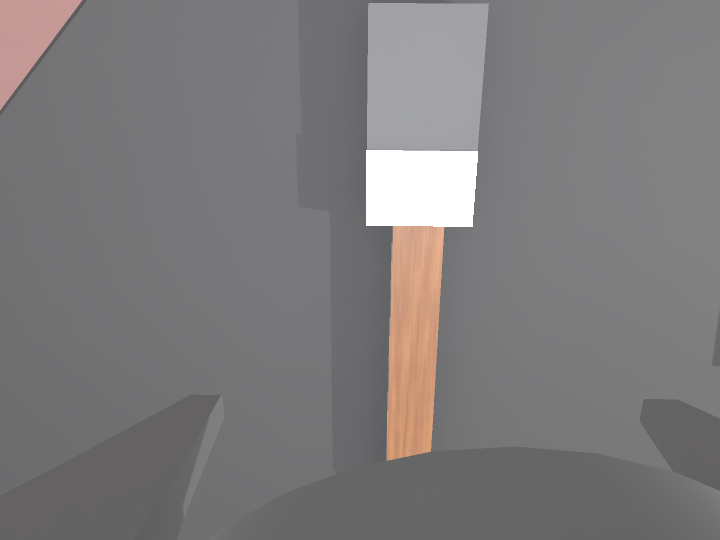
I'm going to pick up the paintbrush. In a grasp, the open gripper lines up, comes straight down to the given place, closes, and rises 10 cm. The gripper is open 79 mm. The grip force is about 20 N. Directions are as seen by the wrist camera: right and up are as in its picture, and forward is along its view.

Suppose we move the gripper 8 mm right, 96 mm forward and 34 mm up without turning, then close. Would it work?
Yes.

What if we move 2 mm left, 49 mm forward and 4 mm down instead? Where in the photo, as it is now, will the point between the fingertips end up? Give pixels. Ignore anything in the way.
[400, 378]

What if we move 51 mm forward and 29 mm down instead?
[407, 467]

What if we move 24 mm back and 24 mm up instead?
[450, 281]

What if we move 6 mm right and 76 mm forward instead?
[420, 349]
